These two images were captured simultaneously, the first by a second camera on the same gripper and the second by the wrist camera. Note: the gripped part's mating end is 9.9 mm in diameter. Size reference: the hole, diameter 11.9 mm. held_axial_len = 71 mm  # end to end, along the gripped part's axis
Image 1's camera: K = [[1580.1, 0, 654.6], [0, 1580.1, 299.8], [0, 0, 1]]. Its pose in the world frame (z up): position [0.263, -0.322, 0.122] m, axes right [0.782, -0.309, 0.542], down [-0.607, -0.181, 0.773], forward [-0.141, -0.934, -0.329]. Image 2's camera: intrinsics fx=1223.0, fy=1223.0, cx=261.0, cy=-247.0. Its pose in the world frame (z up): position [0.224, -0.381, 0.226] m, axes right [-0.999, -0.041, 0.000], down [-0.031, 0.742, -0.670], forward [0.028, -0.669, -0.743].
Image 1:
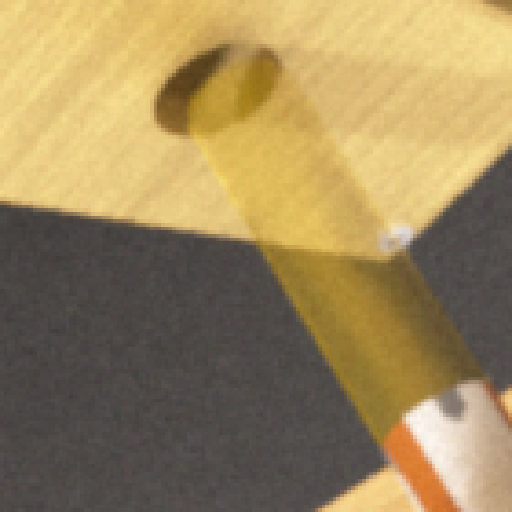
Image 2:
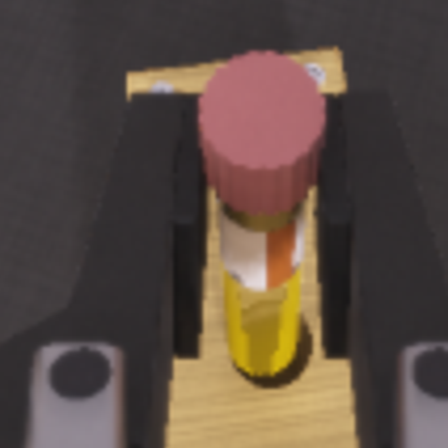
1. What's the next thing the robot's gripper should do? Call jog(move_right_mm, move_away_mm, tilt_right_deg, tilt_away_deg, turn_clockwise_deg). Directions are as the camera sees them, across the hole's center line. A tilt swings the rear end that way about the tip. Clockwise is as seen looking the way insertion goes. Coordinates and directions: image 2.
jog(1.2, 0.0, 0, 0, 0)
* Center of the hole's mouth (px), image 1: (218, 90)
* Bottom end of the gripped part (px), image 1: (237, 95)
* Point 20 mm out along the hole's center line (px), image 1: (327, 267)
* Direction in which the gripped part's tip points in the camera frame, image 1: [-0.54, -0.77, 0.33]
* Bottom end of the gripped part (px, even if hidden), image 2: (261, 339)
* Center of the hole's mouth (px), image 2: (270, 343)
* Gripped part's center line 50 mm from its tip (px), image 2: (261, 196)
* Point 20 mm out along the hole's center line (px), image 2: (271, 294)
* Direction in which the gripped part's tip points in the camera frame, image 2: [0.00, 0.67, 0.74]
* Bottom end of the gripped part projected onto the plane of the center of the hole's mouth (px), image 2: (261, 342)
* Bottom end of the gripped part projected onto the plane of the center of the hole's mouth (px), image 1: (228, 81)
